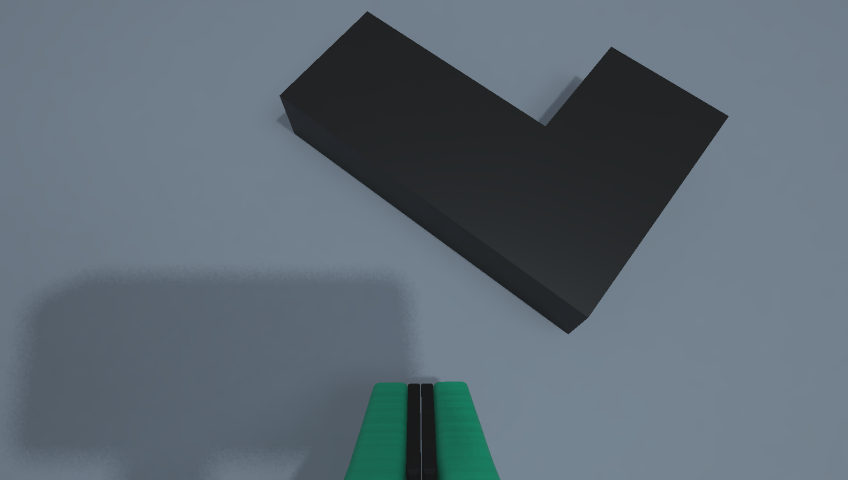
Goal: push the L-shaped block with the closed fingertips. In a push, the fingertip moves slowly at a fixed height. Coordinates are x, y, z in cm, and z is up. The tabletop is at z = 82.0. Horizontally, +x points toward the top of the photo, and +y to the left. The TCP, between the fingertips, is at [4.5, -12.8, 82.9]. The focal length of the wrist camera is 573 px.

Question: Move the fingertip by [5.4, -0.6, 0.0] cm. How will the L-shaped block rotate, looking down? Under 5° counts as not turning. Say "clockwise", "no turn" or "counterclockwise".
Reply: clockwise

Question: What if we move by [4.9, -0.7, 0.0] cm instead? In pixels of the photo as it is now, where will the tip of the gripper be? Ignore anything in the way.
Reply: [458, 176]

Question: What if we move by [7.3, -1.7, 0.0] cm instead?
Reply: [501, 79]

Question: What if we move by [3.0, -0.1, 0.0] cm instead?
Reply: [427, 267]
